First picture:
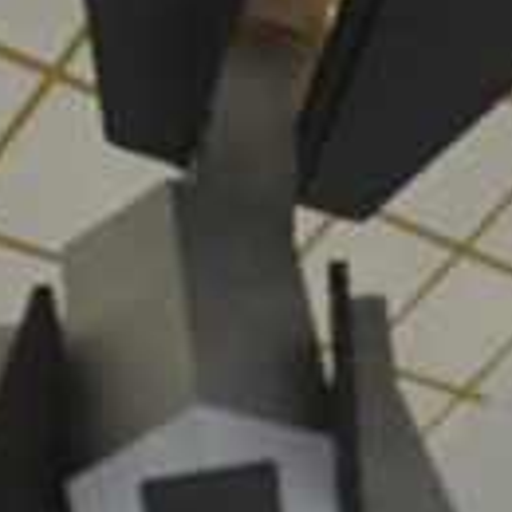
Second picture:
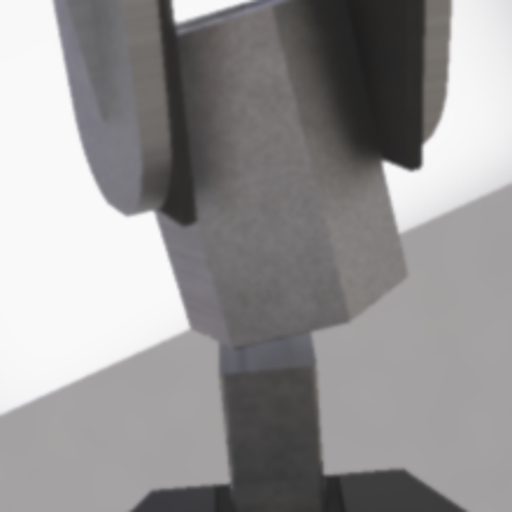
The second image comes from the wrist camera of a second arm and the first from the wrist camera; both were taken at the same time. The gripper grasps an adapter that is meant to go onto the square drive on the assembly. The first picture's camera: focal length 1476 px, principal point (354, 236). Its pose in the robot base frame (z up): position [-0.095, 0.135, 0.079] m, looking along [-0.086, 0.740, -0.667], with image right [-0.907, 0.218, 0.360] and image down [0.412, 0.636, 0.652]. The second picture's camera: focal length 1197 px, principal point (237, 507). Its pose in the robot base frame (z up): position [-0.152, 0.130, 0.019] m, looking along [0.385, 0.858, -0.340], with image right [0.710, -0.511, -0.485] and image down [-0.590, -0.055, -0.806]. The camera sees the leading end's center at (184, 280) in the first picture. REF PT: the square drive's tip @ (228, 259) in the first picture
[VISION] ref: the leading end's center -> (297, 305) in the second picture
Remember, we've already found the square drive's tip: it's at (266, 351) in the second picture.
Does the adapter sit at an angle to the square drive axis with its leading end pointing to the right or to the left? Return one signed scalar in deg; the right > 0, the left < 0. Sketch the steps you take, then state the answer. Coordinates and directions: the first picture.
Leading end at (184, 280)
20 mm back along its center line: (205, 443)
If it were straight, that would be at (161, 422)
The difference has a component of 46.0 px to the right
At about 13.42 px/mm, that's 46.0 / 13.42 = 3.4 mm
Its rear end leans asin(3.4 / 20) = 10° that way, so its leading end points to the left
=> -10
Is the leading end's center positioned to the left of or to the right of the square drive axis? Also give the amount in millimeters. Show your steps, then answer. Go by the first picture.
Leading end at (184, 280), square drive at (228, 259)
Gap along the axis ≈ 4.3 mm
Pushed straight on, it lands at (188, 254)
Its miss has a component of 40.4 px to the left
Scale that way ≈ 11.34 px/mm
Offset = 40.4 / 11.34 = 3.6 mm
=> 3.6 mm left
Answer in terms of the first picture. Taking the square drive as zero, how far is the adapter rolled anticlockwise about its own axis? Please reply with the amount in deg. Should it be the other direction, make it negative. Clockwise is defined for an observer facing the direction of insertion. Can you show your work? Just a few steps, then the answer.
Across its leading end, its midline runs from (71, 296) to (294, 264)
Matched to the square drive, that would run from (74, 259) to (288, 300)
So it's rolled about 24° anticlockwise
=> 24
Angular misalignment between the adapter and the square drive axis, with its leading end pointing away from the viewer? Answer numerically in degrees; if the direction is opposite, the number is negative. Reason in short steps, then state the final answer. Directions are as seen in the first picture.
If it were straight, the adapter would be seen about 32° from end-on
It's seen about 38° from end-on
Its rear end leans 38 - 32 = 6° away from the viewer, so its leading end points toward the viewer
=> -6
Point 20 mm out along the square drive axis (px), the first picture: (213, 393)
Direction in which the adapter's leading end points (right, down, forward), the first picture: [-0.17, -0.59, 0.79]
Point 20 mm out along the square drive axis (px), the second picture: (248, 147)
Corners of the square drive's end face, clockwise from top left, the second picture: (218, 339), (310, 330), (317, 365), (218, 374)
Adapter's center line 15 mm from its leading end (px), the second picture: (256, 154)
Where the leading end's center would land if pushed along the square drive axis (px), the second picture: (300, 345)
